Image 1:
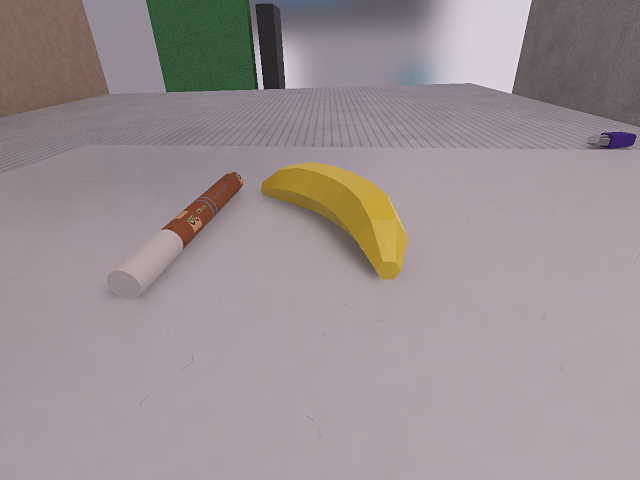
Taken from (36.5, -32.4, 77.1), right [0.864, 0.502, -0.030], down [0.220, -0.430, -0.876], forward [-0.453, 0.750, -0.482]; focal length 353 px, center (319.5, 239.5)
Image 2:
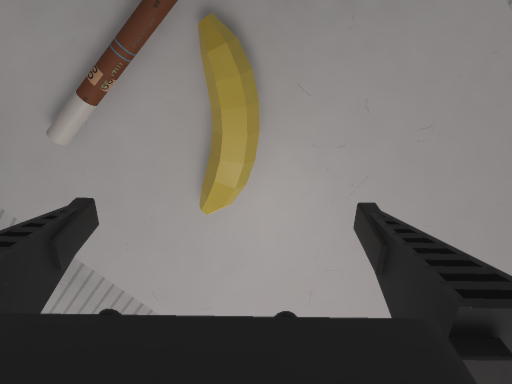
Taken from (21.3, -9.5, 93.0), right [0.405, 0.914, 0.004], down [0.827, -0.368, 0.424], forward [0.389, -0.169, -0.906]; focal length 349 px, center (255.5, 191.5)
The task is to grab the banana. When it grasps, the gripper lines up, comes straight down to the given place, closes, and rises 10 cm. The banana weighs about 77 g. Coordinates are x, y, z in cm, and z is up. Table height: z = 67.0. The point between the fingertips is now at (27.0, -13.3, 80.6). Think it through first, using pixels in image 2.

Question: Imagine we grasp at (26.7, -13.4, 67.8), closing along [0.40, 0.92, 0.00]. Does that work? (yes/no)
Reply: Open fingertips: (165, 127) and (307, 127)
Their height above the table: 0.8 cm
Way in: clear.
The fingers overlap it by 2.1 cm from their tips.
Width at the pads: 3.4 cm
Once gripped, the pads press on it head-on.
Weight: about 77 g
Center of mass: (228, 129), 0.5 cm horizontally from the middle of where it's gripped
The pads can hold that.
Answer: yes
